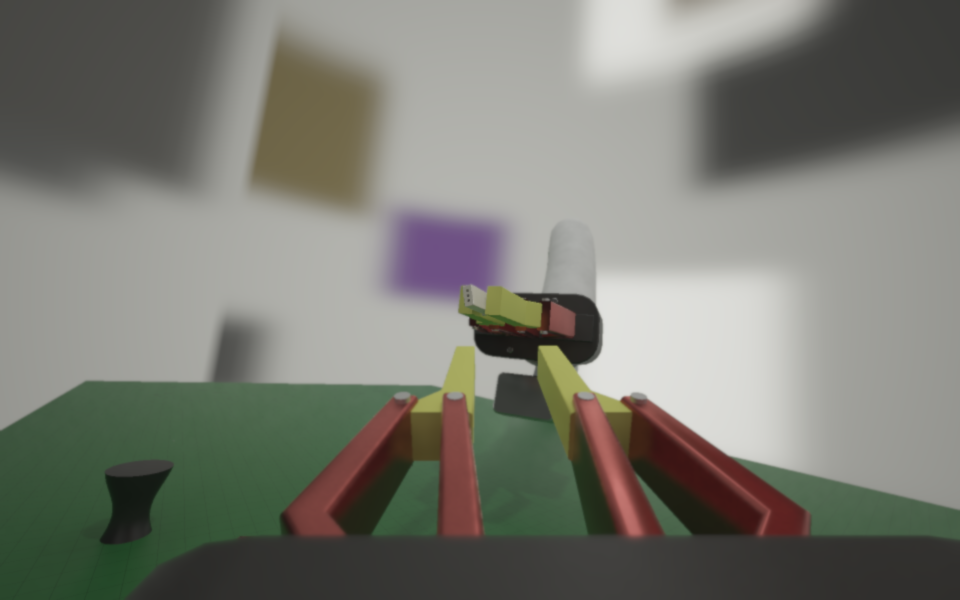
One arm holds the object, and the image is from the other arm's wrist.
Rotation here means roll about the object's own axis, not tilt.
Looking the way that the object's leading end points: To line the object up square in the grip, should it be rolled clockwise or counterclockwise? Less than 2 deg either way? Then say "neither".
Counterclockwise

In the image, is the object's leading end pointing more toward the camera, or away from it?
Toward
